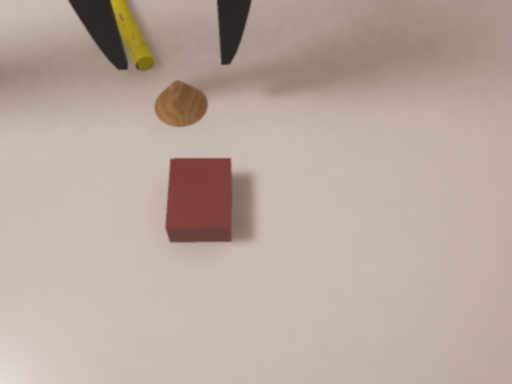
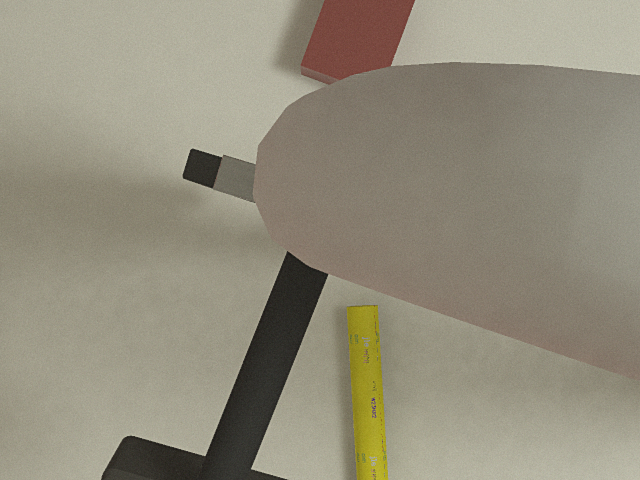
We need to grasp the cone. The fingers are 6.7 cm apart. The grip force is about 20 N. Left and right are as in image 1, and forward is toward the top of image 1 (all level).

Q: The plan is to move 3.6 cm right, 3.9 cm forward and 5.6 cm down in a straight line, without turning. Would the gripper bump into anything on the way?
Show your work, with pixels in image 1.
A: Path of the gripper's tip: [174, 64] to [228, 75]
Height above the table: 4.6 cm to -1.0 cm
After 6.4 cm, a finger hits the table at [260, 68].
Answer: Yes
